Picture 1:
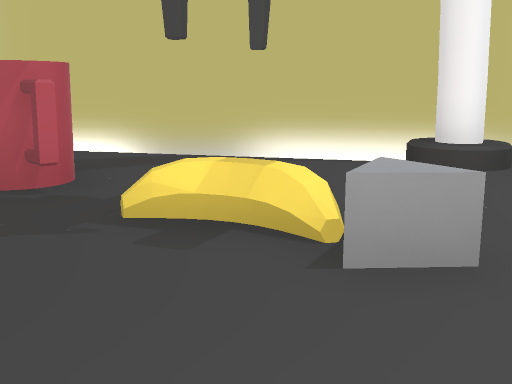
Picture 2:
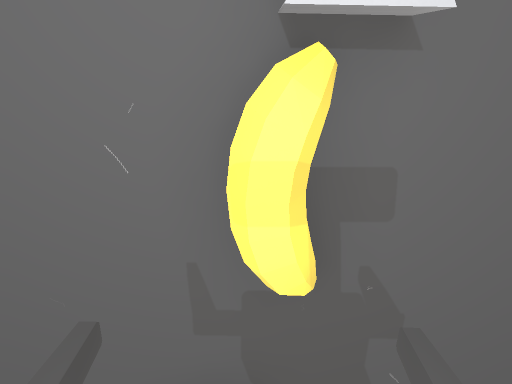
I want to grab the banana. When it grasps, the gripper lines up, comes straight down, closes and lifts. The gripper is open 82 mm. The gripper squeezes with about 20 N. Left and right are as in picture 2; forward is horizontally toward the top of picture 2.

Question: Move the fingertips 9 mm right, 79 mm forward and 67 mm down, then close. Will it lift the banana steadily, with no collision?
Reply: No.

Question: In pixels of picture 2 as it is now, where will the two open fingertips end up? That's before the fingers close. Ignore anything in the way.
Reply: (163, 28) and (388, 33)

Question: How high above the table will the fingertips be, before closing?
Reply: 22 mm
